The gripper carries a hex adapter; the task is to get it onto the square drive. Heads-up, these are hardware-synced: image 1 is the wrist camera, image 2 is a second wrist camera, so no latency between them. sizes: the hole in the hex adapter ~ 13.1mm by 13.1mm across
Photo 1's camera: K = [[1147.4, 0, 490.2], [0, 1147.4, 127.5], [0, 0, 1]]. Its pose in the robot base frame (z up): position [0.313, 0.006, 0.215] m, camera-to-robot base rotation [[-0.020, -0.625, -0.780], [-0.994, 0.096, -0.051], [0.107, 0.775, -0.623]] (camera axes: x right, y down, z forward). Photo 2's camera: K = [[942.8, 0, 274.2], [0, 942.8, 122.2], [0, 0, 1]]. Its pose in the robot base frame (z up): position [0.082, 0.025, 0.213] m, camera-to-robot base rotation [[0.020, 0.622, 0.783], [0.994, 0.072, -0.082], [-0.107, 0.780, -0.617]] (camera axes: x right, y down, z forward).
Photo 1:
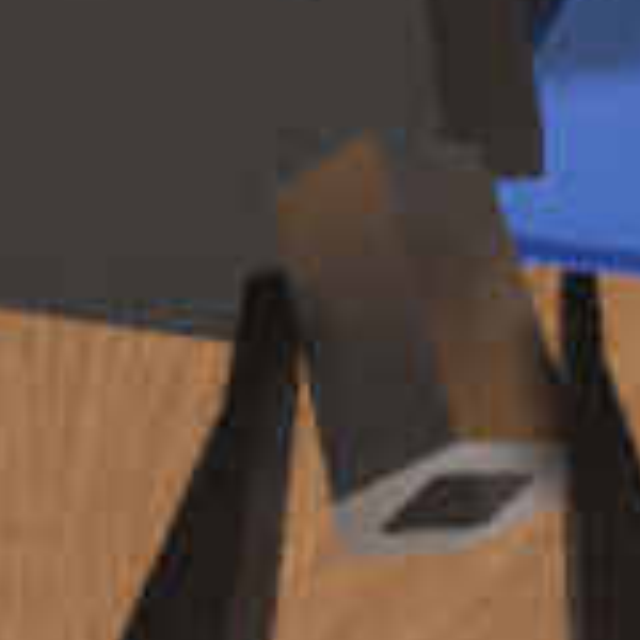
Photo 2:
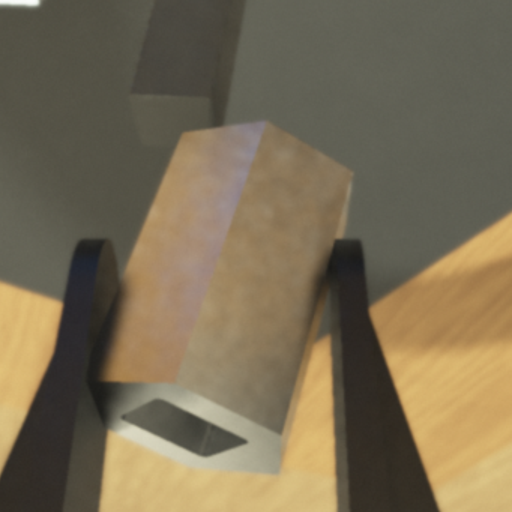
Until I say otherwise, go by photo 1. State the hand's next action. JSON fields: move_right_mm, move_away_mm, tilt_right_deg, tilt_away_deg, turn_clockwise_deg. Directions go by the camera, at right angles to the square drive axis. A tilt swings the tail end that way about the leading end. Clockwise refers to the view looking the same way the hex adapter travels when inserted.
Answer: {"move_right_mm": 14.9, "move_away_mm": 2.5, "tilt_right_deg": -9, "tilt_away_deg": 0, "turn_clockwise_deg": -34}
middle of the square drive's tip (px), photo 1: (495, 154)
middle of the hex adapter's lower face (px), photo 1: (381, 201)
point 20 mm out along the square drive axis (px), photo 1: (513, 287)
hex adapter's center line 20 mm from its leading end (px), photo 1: (417, 341)
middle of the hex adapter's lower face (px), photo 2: (266, 179)
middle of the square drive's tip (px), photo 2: (175, 122)
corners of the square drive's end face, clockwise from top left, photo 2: (127, 93), (211, 97), (220, 149), (141, 145)
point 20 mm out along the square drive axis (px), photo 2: (150, 233)
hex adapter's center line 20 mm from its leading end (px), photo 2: (227, 295)
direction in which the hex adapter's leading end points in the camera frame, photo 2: [0.26, -0.76, 0.59]
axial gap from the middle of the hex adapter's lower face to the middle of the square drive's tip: 7.5 mm
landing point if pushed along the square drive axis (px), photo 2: (272, 139)
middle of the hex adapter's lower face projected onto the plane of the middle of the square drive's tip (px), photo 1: (378, 153)
